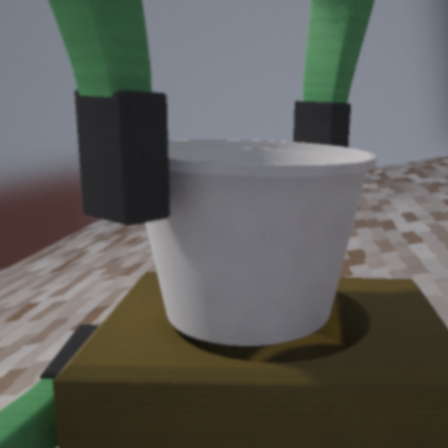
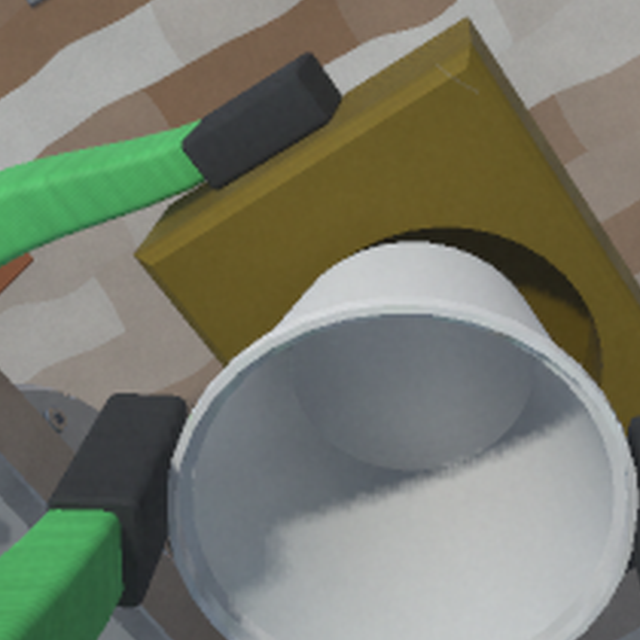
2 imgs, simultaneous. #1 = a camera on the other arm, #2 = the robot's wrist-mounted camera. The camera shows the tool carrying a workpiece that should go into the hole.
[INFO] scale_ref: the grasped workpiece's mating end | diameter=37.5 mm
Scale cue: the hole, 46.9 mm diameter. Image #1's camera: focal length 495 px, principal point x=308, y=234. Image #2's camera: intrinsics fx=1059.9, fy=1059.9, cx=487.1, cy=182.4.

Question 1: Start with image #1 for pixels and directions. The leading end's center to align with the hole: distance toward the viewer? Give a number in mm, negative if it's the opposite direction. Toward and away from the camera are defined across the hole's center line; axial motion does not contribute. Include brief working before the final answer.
Image #1: leading end at x=250, y=307, hole at x=272, y=313
Image #2: leading end at x=413, y=361, hole at x=445, y=374
Let g be the gap along the axis, d the offset away from image #1's camera, and s the offset to the right in image #1
s ≈ -5.4 mm
In image #1 it looks 1.2 mm out along the axis: 0.91 g + 0.41 d + 0.01 s = 1.2
In image #2 it looks -4.7 mm across the axis (right is positive): 0.82 d + 0.57 s = -4.7
Solving: g = 2.3 mm, d = -2.0 mm
So: -2.0

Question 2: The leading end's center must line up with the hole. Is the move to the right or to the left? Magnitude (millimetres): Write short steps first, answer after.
Leading end at x=250, y=307, hole at x=272, y=313
Gap along the axis ≈ 2.3 mm
Pushed straight in, it lands at x=250, y=316
Its miss has a component of 22.9 px to the left
Scale that way ≈ 4.21 px/mm
Offset = 22.9 / 4.21 = 5.4 mm
So: right, 5.4 mm
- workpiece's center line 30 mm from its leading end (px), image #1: x=252, y=180
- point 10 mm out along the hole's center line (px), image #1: x=274, y=274
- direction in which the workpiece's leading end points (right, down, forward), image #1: [-0.05, 0.97, 0.26]
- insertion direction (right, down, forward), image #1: [-0.05, 0.97, 0.26]
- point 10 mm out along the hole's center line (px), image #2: x=446, y=409
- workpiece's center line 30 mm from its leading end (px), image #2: x=406, y=483
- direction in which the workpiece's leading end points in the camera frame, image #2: [-0.04, -0.32, 0.95]
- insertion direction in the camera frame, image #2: [-0.04, -0.32, 0.95]
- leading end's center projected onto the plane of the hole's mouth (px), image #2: x=413, y=354
